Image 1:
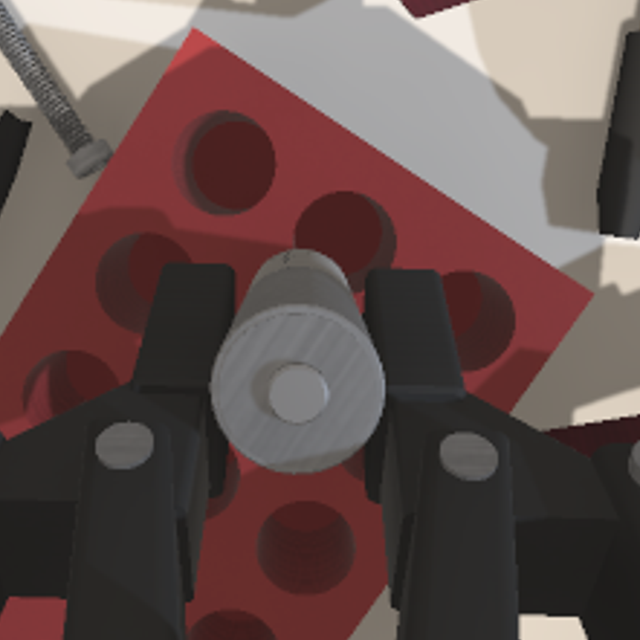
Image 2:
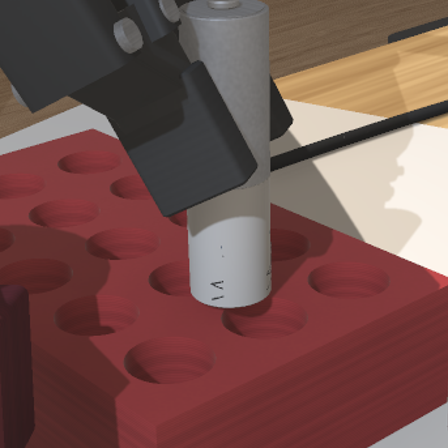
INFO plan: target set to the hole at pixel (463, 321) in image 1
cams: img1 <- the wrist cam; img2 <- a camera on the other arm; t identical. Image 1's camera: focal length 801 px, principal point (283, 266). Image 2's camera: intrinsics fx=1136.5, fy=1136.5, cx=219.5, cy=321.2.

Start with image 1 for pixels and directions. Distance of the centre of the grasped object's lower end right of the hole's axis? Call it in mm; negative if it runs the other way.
-23.6

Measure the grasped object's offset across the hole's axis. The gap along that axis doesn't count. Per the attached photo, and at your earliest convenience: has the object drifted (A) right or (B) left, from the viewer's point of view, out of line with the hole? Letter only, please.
B

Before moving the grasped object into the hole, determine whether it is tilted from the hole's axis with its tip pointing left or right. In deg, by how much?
0 degrees

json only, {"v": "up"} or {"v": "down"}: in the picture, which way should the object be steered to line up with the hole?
{"v": "down"}

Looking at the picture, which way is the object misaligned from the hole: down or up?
Up

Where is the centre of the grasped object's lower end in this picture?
(299, 298)

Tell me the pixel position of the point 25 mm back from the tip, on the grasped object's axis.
(298, 331)

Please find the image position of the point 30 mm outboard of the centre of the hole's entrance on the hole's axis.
(519, 372)

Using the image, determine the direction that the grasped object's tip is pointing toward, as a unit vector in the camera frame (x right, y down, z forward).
[0.02, -0.11, 0.99]

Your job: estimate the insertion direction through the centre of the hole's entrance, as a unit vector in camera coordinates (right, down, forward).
[0.02, -0.11, 0.99]

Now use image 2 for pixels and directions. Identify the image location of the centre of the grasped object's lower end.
(230, 290)

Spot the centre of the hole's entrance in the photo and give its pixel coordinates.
(169, 359)

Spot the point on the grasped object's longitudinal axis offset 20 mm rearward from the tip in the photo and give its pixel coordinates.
(228, 185)

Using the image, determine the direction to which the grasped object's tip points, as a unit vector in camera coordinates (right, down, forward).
[0.03, 0.87, 0.48]

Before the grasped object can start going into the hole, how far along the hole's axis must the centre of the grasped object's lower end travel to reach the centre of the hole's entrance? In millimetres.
1.0 mm

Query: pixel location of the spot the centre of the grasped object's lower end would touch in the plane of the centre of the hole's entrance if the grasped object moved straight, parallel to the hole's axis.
(230, 295)

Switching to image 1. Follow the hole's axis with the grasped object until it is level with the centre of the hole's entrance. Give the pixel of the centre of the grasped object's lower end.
(299, 297)

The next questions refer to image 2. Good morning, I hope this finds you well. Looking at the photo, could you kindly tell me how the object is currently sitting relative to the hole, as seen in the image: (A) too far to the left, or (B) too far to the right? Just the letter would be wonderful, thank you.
B
